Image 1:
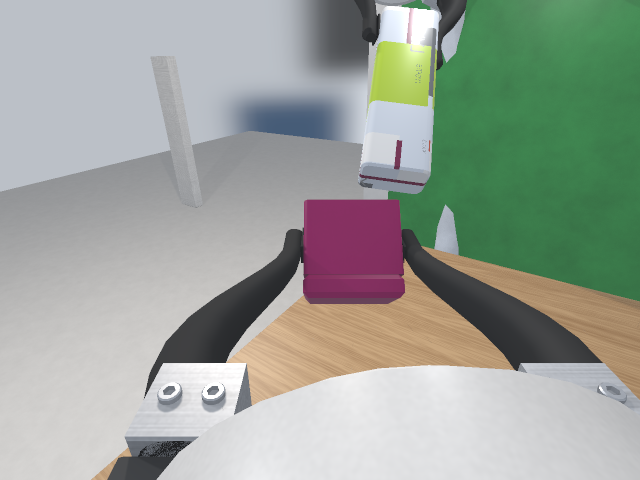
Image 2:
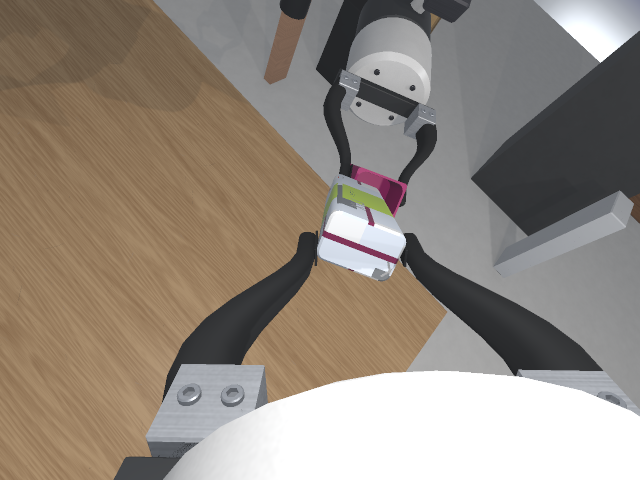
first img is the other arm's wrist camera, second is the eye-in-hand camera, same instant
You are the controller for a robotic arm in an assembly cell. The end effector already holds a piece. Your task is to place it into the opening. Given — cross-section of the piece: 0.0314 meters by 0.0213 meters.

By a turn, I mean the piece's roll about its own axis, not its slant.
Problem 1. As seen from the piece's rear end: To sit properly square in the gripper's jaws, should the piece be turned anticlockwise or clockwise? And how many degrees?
20.6° anticlockwise
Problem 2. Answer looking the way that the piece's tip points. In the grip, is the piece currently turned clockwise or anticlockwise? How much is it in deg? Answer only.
20.6° clockwise
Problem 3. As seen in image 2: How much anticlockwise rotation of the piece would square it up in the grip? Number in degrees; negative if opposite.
20.6
